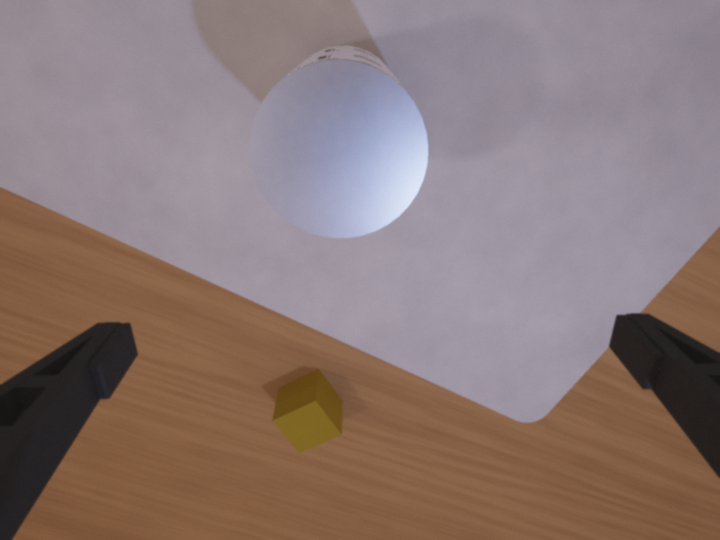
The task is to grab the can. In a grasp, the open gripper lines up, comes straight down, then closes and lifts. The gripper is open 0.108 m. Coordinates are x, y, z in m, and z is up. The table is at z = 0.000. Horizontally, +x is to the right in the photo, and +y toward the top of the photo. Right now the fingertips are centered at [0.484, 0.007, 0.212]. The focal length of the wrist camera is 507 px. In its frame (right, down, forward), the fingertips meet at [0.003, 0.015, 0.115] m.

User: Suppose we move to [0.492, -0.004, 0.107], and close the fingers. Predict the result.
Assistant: It slips out as the fingers close.

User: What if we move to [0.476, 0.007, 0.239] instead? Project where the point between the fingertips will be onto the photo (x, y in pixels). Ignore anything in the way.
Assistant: [333, 414]

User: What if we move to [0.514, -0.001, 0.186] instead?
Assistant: [475, 307]
